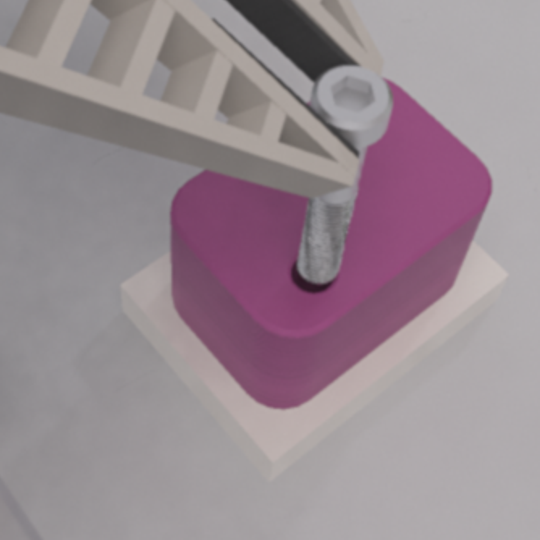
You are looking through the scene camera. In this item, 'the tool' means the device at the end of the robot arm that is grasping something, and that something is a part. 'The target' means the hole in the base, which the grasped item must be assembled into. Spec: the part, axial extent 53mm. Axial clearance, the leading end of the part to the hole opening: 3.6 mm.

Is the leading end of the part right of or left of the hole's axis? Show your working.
Tip at (318, 266), hole at (313, 271)
Gap along the axis ≈ 3.6 mm
Pushed straight in, it lands at (316, 275)
Its miss has a component of 3.7 px right
Scale that way ≈ 5.22 px/mm
Offset = 3.7 / 5.22 = 0.7 mm
Answer: right
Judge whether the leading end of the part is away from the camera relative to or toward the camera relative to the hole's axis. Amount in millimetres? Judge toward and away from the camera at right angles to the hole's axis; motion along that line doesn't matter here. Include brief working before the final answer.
Tip at (318, 266), hole at (313, 271)
Gap along the axis ≈ 3.6 mm
Pushed straight in, it lands at (316, 275)
Its miss has a component of 2.9 px toward the camera
Scale that way ≈ 4.54 px/mm
Offset = 2.9 / 4.54 = 0.6 mm
Answer: toward, 0.6 mm
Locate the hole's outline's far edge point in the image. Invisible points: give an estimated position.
(316, 253)
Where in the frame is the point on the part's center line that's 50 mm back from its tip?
(350, 105)
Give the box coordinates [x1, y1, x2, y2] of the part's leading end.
[298, 248, 338, 284]
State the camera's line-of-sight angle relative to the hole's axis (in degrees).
29°
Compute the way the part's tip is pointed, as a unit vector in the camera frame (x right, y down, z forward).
[-0.03, 0.54, 0.84]
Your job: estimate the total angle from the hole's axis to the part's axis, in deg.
0°
